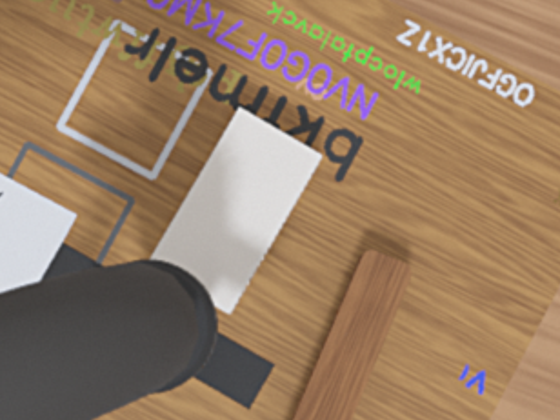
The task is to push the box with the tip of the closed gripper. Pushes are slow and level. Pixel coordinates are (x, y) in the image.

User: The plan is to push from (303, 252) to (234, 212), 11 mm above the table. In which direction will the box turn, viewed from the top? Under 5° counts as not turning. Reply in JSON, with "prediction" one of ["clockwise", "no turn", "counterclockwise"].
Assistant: {"prediction": "no turn"}

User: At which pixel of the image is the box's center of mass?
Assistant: (235, 212)

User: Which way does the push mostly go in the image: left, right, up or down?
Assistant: left
